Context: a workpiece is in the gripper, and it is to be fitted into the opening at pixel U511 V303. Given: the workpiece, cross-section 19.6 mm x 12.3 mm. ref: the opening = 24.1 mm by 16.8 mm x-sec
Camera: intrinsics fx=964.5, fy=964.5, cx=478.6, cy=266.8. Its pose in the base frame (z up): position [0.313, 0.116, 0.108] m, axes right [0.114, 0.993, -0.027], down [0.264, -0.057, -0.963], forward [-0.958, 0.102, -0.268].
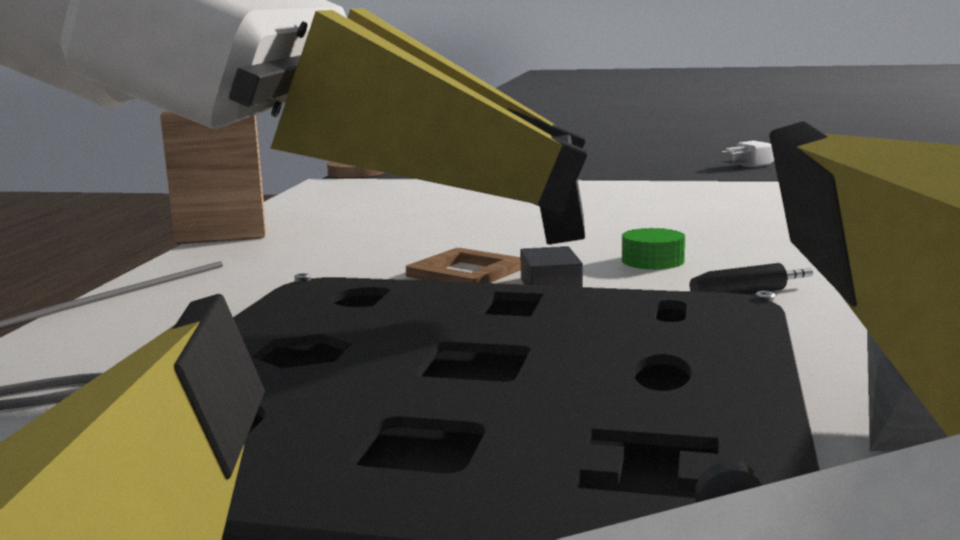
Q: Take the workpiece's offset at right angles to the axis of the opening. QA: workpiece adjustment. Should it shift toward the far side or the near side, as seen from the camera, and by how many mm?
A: Near side, 4.9 mm
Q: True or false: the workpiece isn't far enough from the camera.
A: False
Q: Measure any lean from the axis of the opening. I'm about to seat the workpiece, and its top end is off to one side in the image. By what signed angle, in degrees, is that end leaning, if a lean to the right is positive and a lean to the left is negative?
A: -9°
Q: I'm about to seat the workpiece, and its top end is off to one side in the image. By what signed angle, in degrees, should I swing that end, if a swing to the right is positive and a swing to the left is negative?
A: 9°
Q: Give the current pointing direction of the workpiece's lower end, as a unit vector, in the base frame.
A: [-0.11, 0.19, -0.98]
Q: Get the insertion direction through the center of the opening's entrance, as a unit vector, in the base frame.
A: [0.00, 0.00, -1.00]
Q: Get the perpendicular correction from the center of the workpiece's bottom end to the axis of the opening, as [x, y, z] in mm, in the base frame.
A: [1.8, -18.1, 0.0]
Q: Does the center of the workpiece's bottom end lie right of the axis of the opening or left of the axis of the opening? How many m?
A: 0.0175 m right
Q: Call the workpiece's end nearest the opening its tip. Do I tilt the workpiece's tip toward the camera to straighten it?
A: Yes.
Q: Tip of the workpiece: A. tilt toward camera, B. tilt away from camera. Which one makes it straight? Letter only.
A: A
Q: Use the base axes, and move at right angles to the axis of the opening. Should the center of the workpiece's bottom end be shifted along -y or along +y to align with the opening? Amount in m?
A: 0.0181 m -y
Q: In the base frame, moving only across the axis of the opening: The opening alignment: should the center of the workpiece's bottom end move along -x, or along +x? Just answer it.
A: +x
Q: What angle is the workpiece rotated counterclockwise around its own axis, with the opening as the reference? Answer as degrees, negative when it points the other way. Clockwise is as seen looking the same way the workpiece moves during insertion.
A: 8
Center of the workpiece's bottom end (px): (566, 231)
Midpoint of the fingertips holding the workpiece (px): (574, 175)
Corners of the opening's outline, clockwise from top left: (494, 291), (544, 293), (531, 316), (477, 314)
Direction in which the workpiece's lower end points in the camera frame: [0.20, 0.90, 0.39]
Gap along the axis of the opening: 0.0223 m
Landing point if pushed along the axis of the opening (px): (566, 298)
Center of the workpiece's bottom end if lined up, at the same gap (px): (510, 235)
